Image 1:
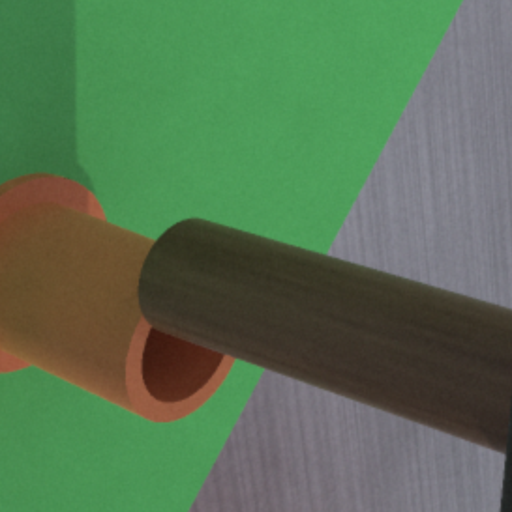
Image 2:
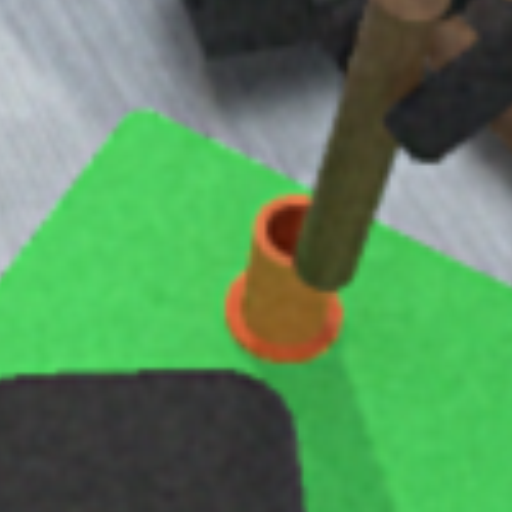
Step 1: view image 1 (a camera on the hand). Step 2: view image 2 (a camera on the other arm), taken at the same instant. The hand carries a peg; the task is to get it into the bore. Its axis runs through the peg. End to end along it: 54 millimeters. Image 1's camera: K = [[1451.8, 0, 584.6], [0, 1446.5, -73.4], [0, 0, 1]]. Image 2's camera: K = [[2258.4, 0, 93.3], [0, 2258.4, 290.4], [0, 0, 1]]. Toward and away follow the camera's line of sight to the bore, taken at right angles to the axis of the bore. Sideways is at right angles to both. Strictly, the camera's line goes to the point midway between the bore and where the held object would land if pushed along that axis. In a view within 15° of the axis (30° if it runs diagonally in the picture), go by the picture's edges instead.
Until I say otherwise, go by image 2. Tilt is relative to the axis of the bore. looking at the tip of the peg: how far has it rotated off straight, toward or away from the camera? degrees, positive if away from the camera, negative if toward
+3°
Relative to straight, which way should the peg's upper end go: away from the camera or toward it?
Its upper end should go away from the camera.
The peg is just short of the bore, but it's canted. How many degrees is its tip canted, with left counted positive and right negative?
+3°
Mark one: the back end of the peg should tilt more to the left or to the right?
left
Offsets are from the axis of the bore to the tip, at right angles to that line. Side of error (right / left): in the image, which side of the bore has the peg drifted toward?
Right
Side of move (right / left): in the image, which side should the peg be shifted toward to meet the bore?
Left
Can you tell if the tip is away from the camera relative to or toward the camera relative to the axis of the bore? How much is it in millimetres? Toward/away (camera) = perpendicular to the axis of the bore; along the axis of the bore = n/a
Toward, 4.9 mm
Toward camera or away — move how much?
4.9 mm away from the camera.
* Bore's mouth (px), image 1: (188, 342)
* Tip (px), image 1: (183, 275)
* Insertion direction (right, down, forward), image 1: [-0.85, -0.16, 0.50]
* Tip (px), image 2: (324, 264)
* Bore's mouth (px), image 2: (300, 231)
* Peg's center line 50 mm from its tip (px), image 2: (404, 14)
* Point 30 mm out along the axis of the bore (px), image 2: (332, 77)
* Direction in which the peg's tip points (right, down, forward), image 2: [-0.08, 0.52, 0.85]
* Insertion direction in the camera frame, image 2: [-0.05, 0.57, 0.82]
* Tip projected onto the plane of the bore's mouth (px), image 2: (323, 268)
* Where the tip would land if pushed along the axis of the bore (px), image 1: (174, 271)
